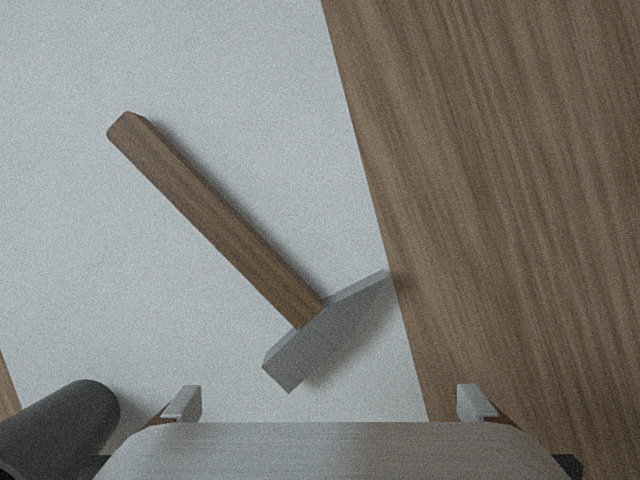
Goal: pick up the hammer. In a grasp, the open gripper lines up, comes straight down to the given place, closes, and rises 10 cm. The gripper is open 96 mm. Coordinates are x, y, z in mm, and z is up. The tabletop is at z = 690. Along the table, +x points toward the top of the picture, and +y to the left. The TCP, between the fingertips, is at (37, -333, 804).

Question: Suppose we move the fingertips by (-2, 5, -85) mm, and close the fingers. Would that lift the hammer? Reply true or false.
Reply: false

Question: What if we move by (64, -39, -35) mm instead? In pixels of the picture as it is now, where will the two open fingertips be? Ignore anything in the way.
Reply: (309, 224) and (528, 222)
